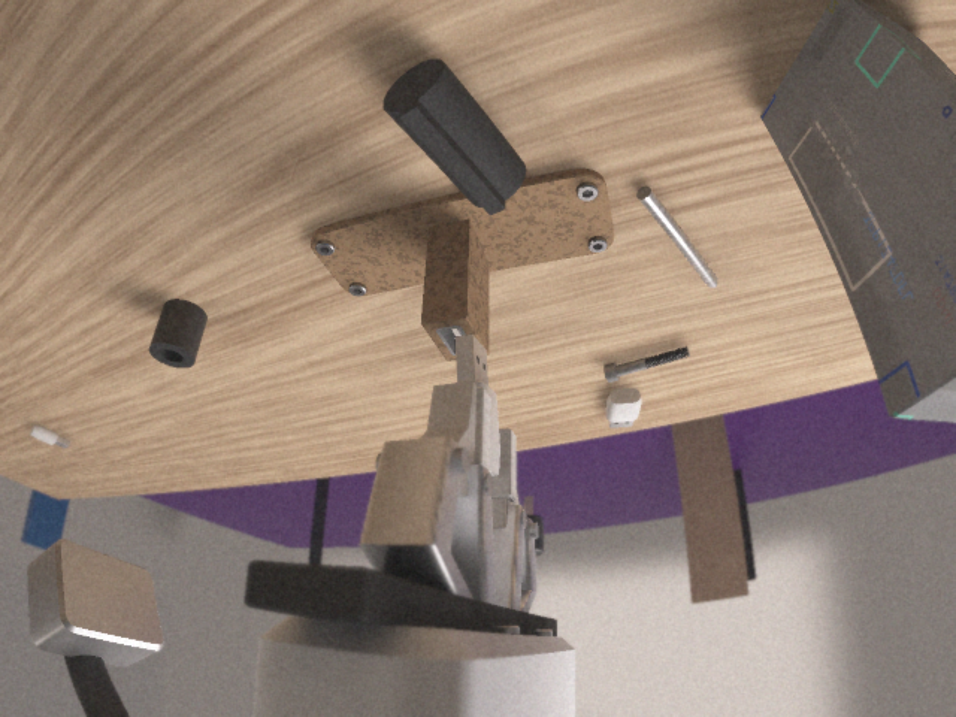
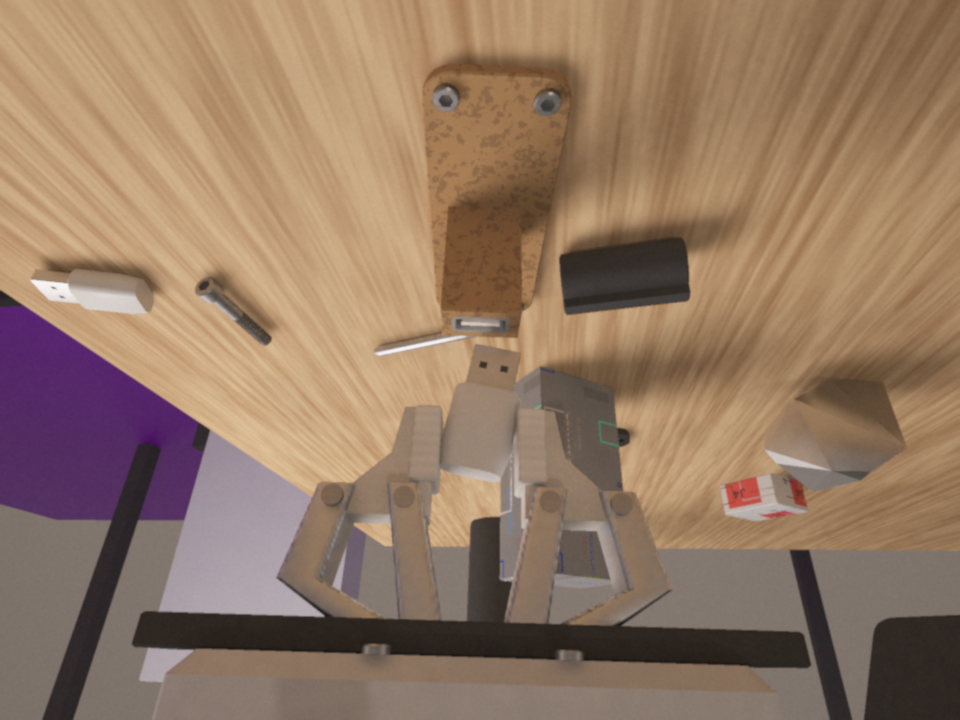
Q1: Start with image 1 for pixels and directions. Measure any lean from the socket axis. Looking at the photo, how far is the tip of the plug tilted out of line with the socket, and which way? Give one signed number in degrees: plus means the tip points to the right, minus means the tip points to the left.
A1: -4.0°
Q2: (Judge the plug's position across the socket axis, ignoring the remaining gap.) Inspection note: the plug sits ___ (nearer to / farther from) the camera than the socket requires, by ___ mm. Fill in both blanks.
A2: Nearer to, 6.3 mm
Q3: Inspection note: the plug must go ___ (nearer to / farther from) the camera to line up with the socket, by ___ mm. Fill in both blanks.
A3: Farther from, 6.3 mm
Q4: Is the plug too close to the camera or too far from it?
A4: Too close
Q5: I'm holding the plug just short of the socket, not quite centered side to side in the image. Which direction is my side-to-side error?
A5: Rightward.
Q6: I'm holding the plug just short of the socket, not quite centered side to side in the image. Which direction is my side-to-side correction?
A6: Leftward.
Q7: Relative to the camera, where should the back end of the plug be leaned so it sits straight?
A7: Toward the camera
